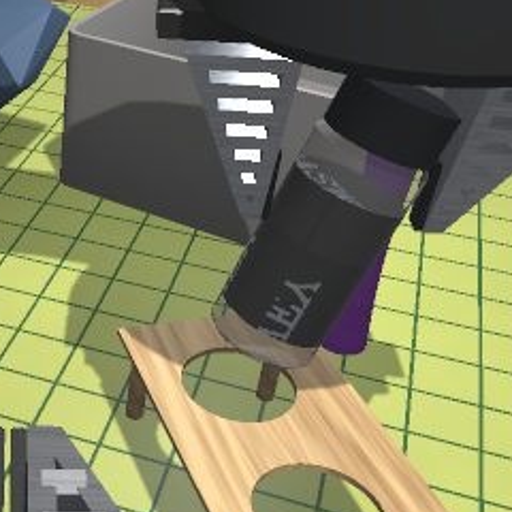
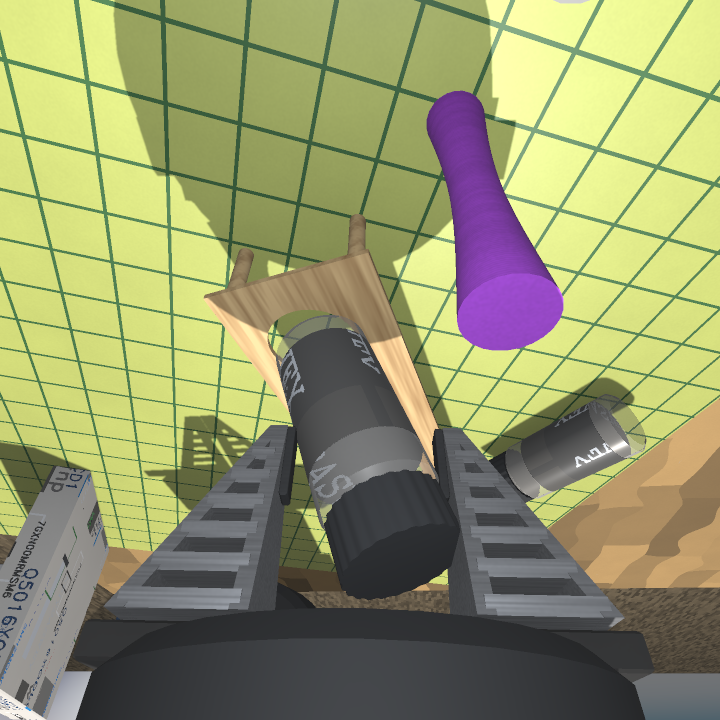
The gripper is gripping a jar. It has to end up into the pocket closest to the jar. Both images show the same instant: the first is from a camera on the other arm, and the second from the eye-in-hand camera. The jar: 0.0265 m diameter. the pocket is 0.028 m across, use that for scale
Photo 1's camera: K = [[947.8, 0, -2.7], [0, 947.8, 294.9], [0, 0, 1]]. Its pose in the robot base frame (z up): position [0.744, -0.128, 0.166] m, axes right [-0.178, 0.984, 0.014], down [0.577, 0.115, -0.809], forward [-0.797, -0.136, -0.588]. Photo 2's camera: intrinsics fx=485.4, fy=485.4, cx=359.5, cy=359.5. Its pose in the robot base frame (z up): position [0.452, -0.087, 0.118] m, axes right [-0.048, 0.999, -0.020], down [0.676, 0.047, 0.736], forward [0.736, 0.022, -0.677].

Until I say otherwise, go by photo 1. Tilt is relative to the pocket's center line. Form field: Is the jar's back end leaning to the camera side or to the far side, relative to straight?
The back end leans 11° to the far side.

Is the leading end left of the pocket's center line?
no

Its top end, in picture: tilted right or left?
right

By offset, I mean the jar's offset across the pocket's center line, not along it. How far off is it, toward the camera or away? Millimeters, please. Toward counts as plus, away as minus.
-7.2 mm

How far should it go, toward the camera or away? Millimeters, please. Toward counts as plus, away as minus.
+7.2 mm
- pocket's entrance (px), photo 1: [238, 383]
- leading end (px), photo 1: [256, 339]
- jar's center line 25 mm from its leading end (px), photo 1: [307, 255]
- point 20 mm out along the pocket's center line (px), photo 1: [252, 318]
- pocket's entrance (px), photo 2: [312, 343]
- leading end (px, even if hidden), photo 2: [320, 349]
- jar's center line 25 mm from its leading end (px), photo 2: [344, 409]
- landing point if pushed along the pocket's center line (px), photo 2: [322, 328]
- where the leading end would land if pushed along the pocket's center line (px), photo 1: [250, 367]

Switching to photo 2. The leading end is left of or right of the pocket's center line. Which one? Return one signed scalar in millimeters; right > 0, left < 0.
2.6

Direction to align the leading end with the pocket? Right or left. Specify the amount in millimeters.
2.6 mm left
